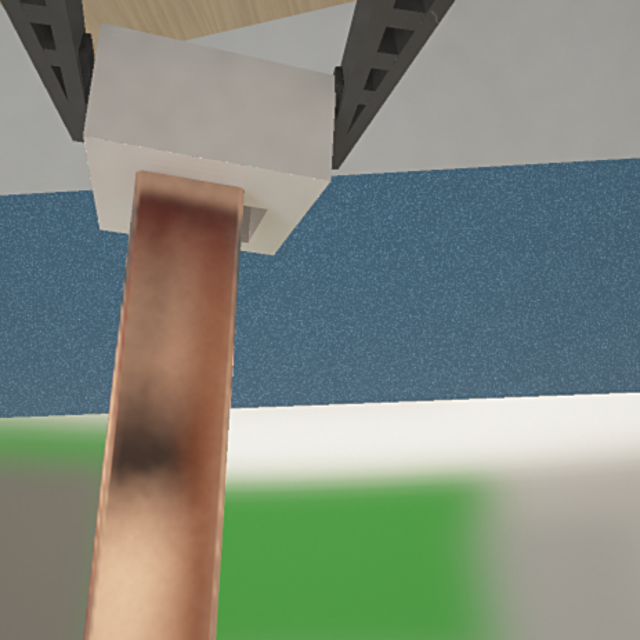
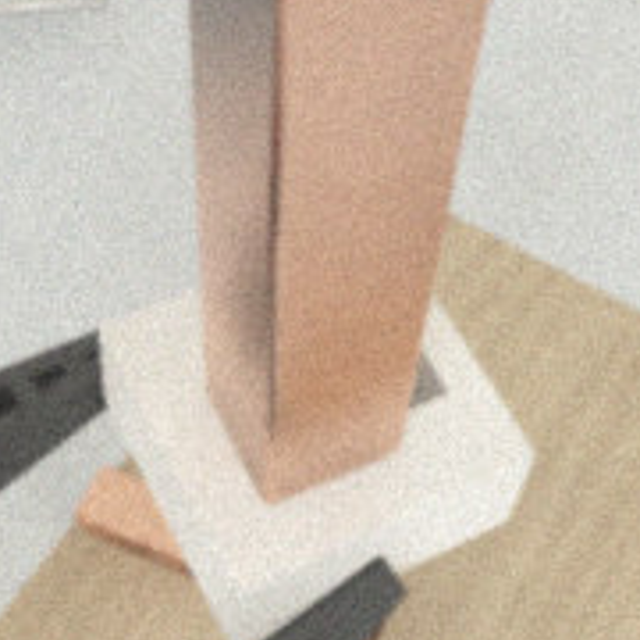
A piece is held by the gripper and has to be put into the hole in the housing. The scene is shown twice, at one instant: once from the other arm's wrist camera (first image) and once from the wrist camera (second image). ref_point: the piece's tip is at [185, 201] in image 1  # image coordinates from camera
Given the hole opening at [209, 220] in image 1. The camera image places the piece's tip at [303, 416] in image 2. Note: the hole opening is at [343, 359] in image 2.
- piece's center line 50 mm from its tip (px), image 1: [162, 459]
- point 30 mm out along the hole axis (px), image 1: [195, 356]
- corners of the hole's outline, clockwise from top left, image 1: [161, 191], [268, 209], [248, 243], [157, 229]
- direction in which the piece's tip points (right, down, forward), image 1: [0.05, -0.97, 0.23]
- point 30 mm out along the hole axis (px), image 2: [368, 228]
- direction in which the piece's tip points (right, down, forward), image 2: [-0.16, 0.51, 0.84]
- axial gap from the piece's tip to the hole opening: 1 mm
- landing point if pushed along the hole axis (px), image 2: [303, 418]
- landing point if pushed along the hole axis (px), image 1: [186, 198]
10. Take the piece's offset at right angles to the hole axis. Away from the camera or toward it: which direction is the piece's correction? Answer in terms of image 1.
Away from the camera.
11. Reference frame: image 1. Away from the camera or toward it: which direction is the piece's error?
Toward the camera.
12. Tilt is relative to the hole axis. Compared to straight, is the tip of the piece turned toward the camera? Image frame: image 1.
No
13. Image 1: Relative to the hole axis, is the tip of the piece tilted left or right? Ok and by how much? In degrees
left, 1.2°
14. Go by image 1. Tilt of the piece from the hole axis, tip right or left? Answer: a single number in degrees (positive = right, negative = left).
-1.2
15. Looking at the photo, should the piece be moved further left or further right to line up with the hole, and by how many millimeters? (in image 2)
Further right, 4 mm
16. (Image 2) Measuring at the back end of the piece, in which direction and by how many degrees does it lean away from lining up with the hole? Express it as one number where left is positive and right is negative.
+2.1°
